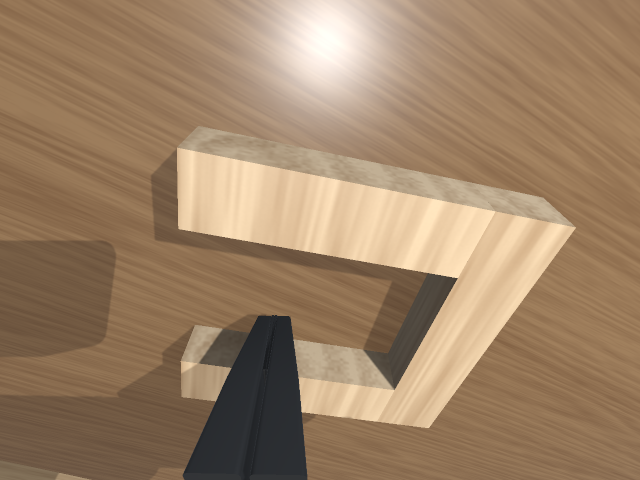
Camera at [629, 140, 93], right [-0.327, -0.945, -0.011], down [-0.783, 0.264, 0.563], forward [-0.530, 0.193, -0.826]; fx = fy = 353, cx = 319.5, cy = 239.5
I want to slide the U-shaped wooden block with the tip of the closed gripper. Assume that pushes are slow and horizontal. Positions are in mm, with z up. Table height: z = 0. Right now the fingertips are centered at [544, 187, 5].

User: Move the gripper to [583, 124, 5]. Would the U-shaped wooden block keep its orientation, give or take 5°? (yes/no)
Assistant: no

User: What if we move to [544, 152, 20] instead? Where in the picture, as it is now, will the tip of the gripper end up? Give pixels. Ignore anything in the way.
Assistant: [377, 334]
